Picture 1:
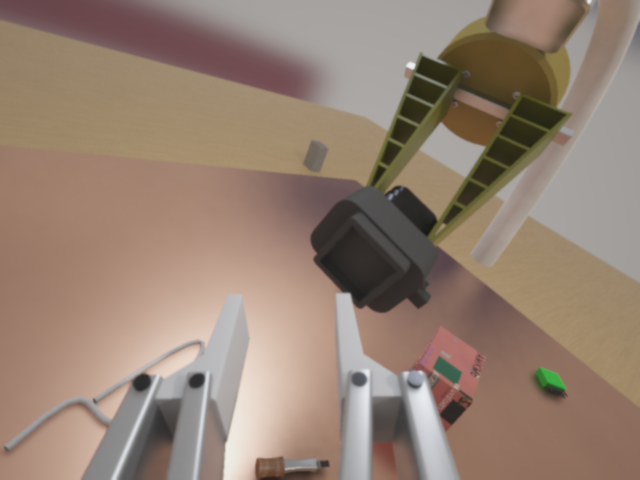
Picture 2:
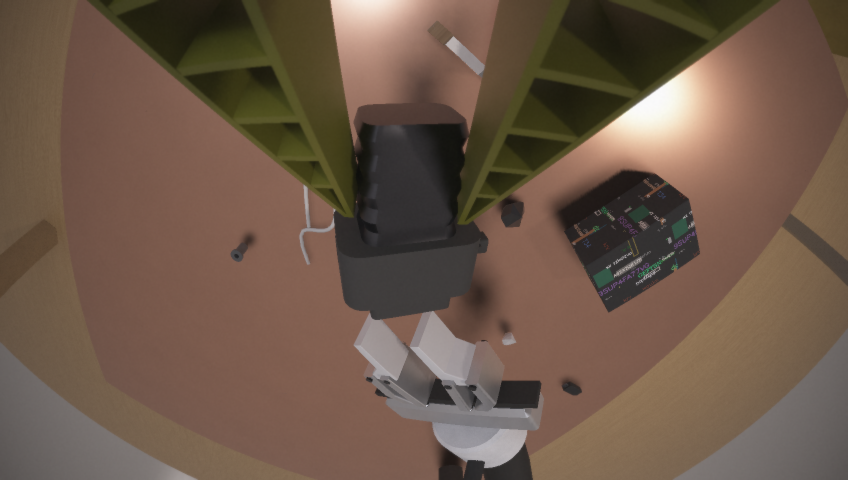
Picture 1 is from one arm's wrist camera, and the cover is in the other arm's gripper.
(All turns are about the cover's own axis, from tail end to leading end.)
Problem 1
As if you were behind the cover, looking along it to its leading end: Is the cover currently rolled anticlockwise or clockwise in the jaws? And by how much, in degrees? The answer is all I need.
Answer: Anticlockwise, 17°

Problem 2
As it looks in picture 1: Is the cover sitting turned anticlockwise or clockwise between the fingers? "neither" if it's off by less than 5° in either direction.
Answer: Clockwise
